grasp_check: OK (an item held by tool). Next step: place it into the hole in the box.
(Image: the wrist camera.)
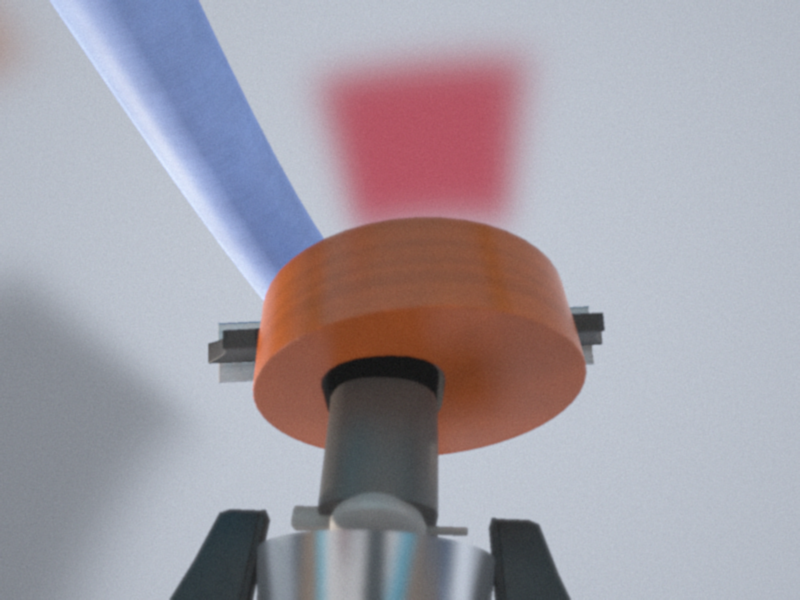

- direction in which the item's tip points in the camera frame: [0.04, -0.82, 0.58]
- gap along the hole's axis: 2 mm
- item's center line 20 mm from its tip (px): x=379, y=516
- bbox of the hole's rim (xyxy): [326, 358, 439, 426]
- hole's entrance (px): x=384, y=396

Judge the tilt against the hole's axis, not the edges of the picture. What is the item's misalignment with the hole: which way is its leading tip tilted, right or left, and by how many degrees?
Right, 5.1 degrees

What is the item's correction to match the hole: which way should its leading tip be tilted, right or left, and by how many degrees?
Left, 5.1 degrees

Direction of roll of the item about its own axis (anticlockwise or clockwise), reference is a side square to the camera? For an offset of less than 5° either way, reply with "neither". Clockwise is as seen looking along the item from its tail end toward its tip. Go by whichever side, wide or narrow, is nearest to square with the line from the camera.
neither
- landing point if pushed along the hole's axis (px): x=385, y=401
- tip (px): x=385, y=409

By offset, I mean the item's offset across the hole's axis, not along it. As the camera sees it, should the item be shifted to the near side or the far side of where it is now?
the near side
